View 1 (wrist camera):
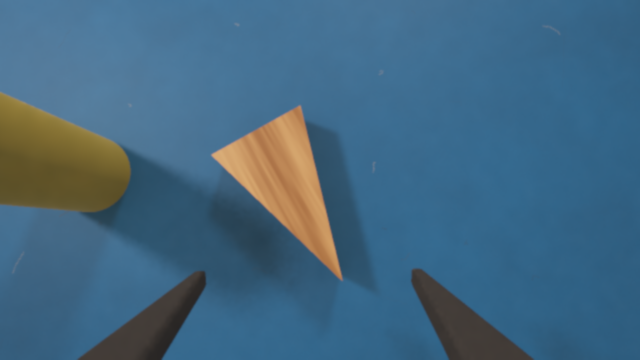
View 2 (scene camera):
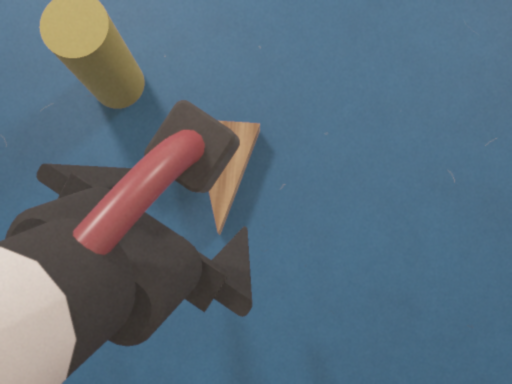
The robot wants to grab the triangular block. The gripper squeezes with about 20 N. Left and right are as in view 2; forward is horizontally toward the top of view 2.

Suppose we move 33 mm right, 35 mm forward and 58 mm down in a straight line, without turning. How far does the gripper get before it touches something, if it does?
All the way
